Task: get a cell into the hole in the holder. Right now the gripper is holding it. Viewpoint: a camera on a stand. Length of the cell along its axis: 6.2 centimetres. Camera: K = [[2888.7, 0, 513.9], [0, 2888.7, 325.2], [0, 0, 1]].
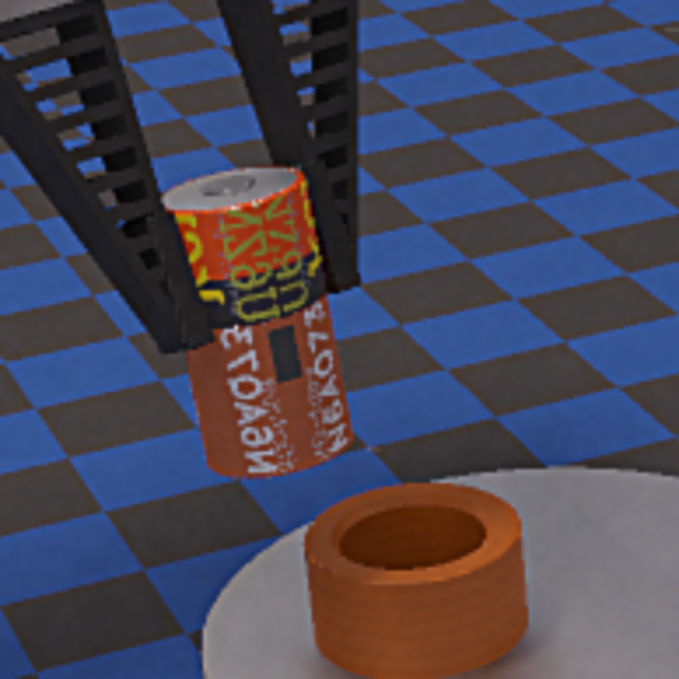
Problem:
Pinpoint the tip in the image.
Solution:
[280, 450]

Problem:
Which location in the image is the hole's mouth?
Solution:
[412, 530]

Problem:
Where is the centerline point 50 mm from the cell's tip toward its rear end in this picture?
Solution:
[238, 236]

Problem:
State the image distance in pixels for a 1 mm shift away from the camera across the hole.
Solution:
2.0

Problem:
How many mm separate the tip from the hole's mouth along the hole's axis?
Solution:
26.7 mm

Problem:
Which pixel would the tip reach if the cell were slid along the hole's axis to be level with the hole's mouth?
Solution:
[292, 556]

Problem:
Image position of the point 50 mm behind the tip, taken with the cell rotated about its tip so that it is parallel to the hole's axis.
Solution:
[256, 241]

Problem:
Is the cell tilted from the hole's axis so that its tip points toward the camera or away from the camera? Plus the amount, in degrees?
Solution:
toward, 5.2 deg

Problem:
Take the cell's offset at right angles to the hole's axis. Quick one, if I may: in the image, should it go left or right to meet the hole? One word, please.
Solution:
right

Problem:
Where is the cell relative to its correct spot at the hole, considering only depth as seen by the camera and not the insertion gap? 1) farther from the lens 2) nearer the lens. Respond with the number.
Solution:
2

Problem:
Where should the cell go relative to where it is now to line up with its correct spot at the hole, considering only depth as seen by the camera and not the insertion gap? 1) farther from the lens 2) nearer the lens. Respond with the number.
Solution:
1

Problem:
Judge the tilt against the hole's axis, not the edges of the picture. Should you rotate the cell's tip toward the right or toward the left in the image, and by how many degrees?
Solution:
Toward the left, 4.6°

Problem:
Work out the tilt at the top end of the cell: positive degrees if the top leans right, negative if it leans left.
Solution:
-4.6°

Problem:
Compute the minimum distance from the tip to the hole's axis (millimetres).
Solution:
28.3 mm
